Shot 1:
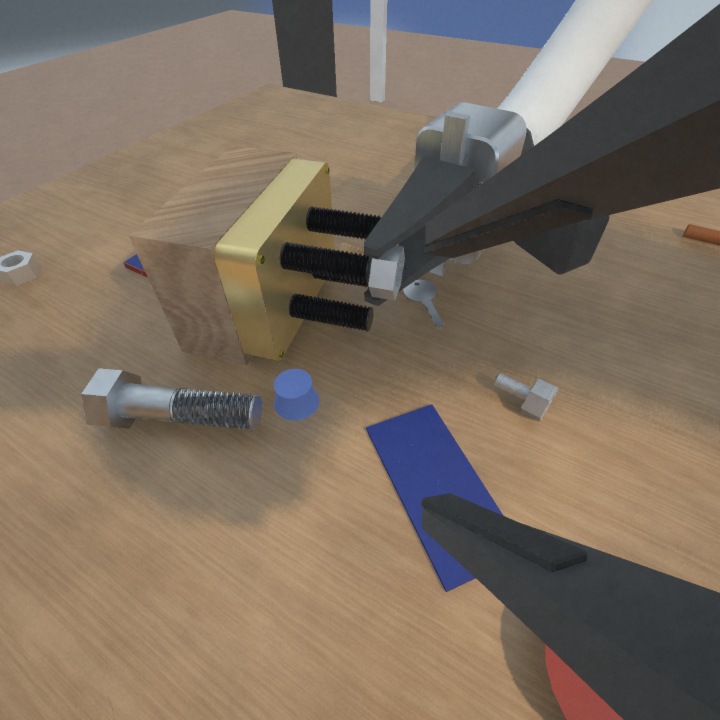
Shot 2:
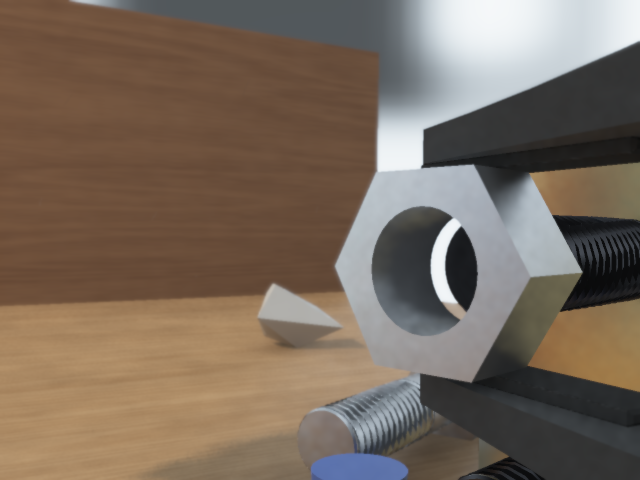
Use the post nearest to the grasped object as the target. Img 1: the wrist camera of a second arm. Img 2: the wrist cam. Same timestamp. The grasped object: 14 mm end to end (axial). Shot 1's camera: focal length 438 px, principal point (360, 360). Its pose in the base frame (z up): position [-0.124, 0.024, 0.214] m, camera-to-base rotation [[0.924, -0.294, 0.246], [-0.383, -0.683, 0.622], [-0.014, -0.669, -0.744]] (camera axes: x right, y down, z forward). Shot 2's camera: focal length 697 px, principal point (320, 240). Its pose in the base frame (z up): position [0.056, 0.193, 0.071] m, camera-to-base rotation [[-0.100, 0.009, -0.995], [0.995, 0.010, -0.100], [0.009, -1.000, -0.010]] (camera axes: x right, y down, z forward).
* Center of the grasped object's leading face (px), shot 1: (375, 270)
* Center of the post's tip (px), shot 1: (370, 269)
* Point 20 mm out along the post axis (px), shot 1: (406, 275)
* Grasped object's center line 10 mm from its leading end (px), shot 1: (392, 273)
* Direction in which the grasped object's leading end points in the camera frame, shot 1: [-0.96, -0.20, 0.19]
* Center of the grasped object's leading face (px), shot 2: (479, 267)
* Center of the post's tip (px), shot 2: (488, 267)
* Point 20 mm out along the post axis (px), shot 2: (400, 271)
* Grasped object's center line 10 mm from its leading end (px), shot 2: (437, 269)
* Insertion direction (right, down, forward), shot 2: [0.70, 0.00, 0.71]
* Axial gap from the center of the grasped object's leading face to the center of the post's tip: 2.4 mm
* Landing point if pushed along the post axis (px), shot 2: (488, 267)
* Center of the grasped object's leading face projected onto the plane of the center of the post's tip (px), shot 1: (370, 269)
